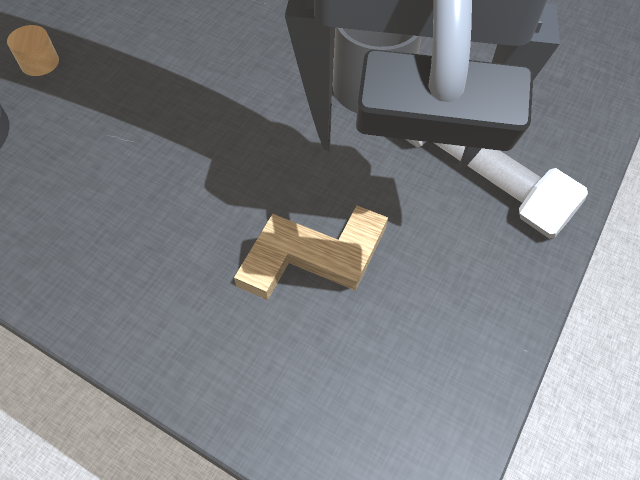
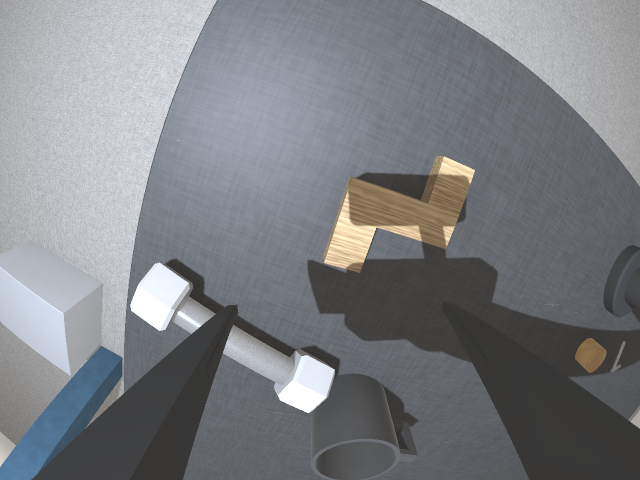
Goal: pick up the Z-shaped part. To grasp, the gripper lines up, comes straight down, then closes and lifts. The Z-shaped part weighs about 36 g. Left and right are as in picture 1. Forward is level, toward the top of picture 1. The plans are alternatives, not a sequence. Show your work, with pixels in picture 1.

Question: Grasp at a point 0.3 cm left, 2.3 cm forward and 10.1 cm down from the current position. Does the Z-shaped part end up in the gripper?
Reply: Open fingertips: [322, 208] and [424, 220]
Their height above the table: 1.0 cm
Way in: clear.
The fingers overlap it by 0.5 cm from their tips.
They only catch its edge, so the first finger pushes it aside.
Answer: No

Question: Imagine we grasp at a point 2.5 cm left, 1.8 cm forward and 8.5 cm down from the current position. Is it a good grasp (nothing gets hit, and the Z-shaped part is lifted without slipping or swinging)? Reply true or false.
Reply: Open fingertips: [294, 201] and [400, 214]
Their height above the table: 2.6 cm
Way in: clear.
Between the pads: nothing. They close 1.1 cm short of it.
Answer: false
